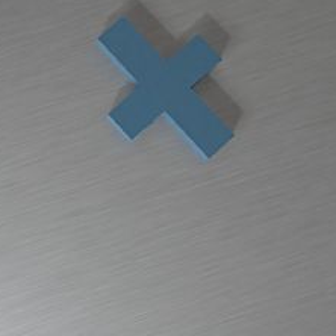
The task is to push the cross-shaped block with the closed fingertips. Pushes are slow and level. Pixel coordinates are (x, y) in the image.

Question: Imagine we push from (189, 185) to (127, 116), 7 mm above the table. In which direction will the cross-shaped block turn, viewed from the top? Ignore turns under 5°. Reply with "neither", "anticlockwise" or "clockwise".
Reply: clockwise
